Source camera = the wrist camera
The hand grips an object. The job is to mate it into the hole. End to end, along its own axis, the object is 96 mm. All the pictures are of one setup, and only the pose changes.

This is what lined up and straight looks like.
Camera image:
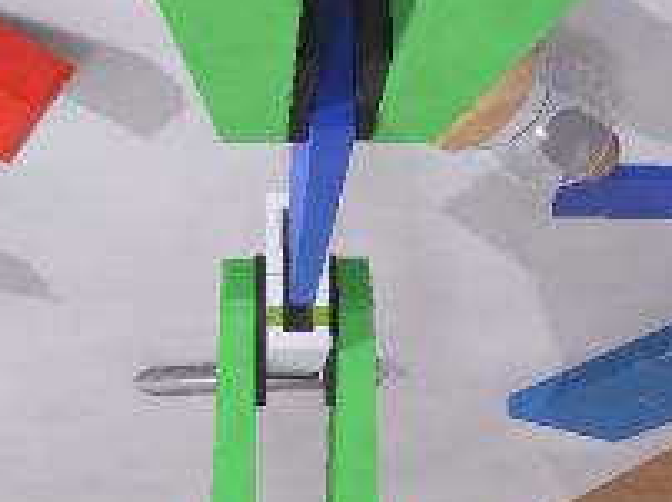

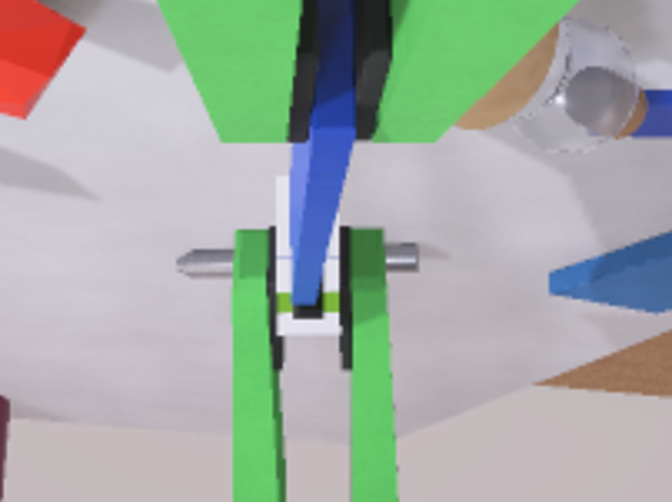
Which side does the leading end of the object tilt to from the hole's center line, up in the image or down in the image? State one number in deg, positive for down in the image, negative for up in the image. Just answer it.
10
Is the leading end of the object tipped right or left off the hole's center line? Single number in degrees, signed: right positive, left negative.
-3
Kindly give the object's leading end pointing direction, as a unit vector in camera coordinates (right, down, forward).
[0.01, 0.26, 0.96]

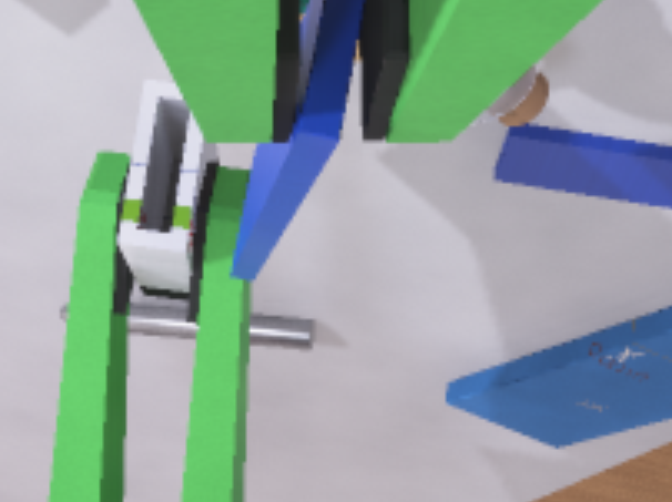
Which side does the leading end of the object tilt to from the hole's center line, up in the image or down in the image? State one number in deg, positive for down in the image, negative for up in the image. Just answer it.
-3
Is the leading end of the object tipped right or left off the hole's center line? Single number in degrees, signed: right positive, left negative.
-5
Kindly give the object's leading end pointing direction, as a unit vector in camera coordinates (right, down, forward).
[-0.08, 0.22, 0.97]

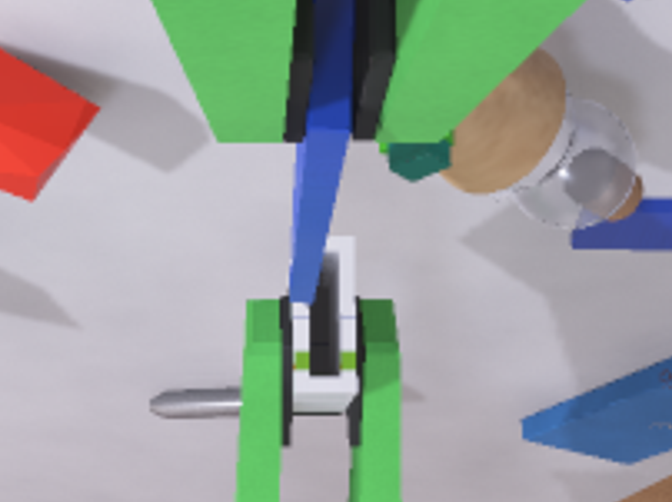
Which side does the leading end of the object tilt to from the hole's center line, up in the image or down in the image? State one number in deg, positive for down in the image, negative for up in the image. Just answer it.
0
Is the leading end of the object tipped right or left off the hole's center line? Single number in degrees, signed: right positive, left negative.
0
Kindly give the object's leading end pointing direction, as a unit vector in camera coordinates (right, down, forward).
[0.01, 0.26, 0.96]

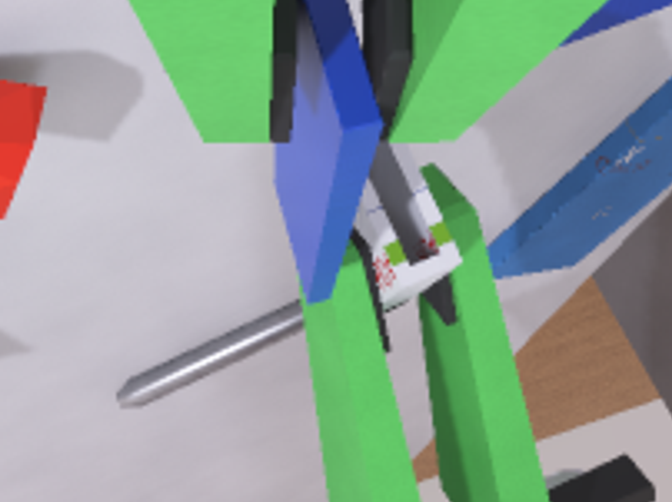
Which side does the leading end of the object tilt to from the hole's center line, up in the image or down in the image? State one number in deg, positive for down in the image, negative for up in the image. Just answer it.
1
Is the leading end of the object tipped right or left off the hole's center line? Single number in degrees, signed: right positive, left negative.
6
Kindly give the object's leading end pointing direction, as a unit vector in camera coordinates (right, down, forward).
[0.01, 0.26, 0.96]

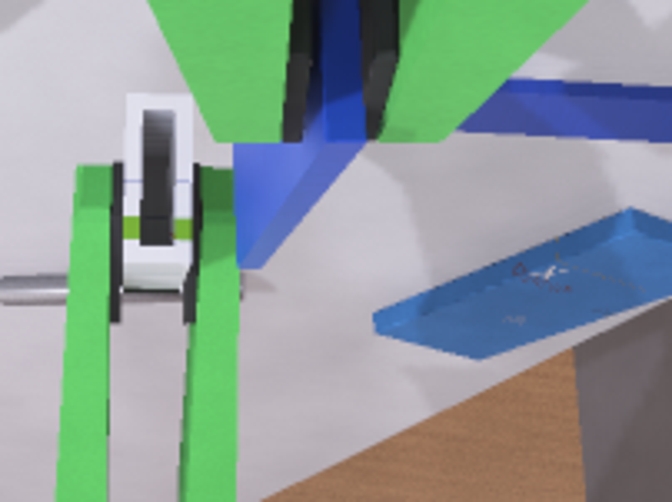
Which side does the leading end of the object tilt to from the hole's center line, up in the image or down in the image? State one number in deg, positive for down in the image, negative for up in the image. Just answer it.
0
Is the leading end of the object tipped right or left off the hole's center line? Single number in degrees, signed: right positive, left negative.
0
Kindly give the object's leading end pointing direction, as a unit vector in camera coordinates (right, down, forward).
[-0.09, 0.20, 0.98]

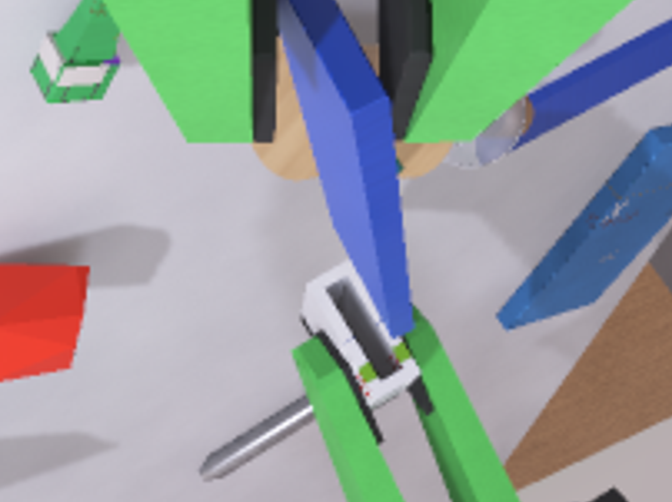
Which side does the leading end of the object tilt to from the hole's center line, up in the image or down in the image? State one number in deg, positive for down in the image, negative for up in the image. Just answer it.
4
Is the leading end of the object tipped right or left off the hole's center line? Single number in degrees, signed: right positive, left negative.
7
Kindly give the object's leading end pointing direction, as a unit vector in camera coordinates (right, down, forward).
[0.13, 0.33, 0.93]

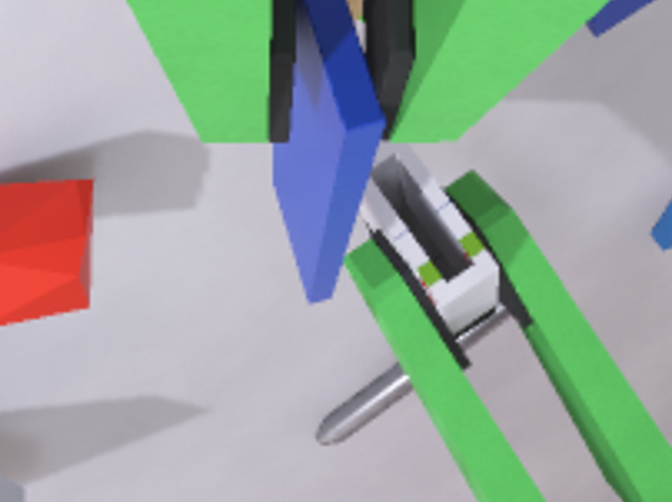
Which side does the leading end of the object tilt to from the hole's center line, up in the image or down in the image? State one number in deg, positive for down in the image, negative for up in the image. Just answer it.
1
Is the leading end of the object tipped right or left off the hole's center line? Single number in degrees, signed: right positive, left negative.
-9
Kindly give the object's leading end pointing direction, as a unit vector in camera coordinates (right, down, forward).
[0.01, 0.26, 0.96]
